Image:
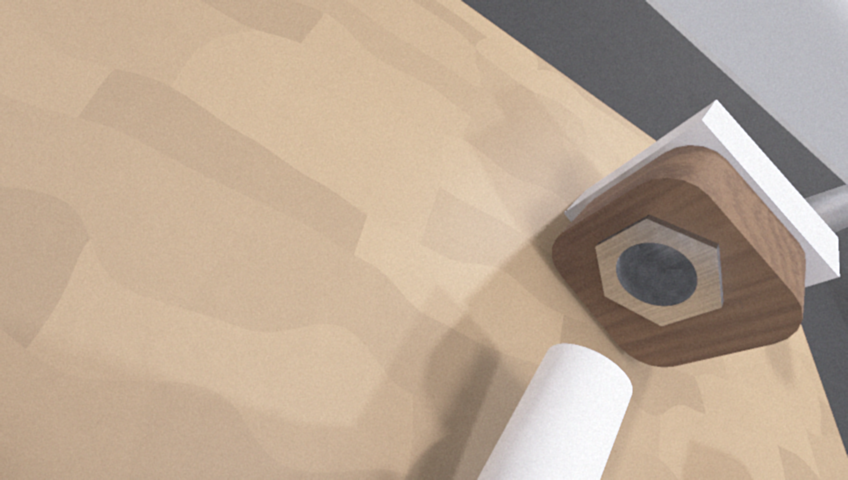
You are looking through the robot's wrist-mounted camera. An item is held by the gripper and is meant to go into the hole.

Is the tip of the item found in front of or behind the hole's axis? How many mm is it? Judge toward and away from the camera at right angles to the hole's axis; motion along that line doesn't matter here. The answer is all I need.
behind, 4 mm

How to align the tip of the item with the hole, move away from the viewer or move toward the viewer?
toward

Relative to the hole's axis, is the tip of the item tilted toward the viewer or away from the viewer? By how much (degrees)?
toward, 11°

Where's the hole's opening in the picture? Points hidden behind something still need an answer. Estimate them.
(654, 275)

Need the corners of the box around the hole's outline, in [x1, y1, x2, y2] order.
[615, 242, 697, 306]

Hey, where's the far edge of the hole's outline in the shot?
(640, 300)

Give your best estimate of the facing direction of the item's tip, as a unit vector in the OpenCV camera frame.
[0.57, -0.61, 0.54]

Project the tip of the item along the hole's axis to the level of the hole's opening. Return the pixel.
(638, 281)

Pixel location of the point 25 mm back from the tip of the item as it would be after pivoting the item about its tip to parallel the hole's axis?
(541, 453)

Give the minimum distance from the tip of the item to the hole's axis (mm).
5 mm
